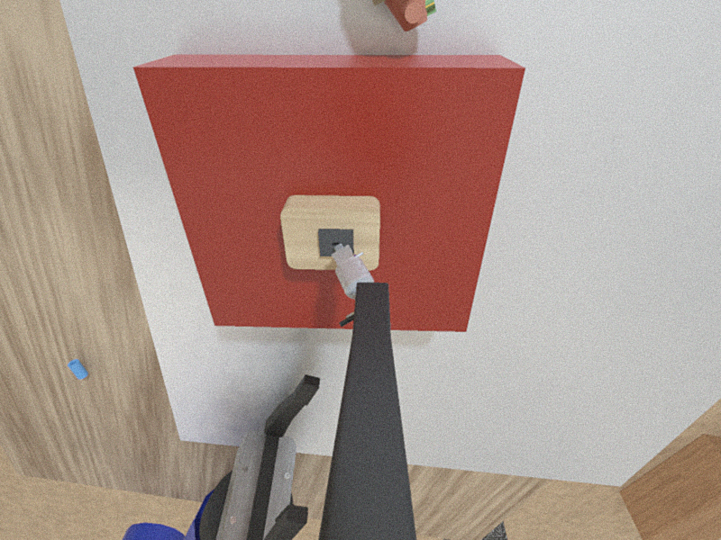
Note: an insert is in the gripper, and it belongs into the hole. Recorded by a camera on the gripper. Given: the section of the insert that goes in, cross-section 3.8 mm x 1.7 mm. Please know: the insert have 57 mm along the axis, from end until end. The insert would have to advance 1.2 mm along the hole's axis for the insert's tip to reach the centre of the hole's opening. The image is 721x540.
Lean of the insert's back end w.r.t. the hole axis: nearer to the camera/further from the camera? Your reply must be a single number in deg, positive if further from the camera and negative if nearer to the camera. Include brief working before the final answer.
Leading end at (338, 246)
20 mm back along its center line: (351, 271)
If it were straight, that would be at (333, 273)
The difference has a component of 3.5 px nearer to the camera
At about 2.04 px/mm, that's 3.5 / 2.04 = 1.7 mm
Its back end leans asin(1.7 / 20) = 5° that way, so its leading end points further from the camera
Final answer: -5

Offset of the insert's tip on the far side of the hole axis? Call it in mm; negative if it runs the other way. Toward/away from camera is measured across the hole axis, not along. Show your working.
Leading end at (338, 246), hole at (336, 244)
Gap along the axis ≈ 1.2 mm
Pushed straight in, it lands at (338, 244)
Its miss has a component of 0.3 px further from the camera
Scale that way ≈ 1.92 px/mm
Offset = 0.3 / 1.92 = 0.2 mm
Final answer: 0.2

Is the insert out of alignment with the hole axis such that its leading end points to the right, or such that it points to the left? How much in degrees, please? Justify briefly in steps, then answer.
Leading end at (338, 246)
20 mm back along its center line: (351, 271)
If it were straight, that would be at (333, 273)
The difference has a component of 16.8 px to the right
At about 2.54 px/mm, that's 16.8 / 2.54 = 6.6 mm
Its back end leans asin(6.6 / 20) = 19° that way, so its leading end points to the left
Final answer: Left, 19°

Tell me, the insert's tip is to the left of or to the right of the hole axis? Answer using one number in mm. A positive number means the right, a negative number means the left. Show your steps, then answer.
Leading end at (338, 246), hole at (336, 244)
Gap along the axis ≈ 1.2 mm
Pushed straight in, it lands at (338, 244)
Its miss has a component of 2.3 px to the right
Scale that way ≈ 2.29 px/mm
Offset = 2.3 / 2.29 = 1.0 mm
Final answer: 1.0

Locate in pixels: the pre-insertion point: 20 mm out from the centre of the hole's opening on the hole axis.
(331, 271)

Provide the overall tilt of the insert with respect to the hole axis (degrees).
20°
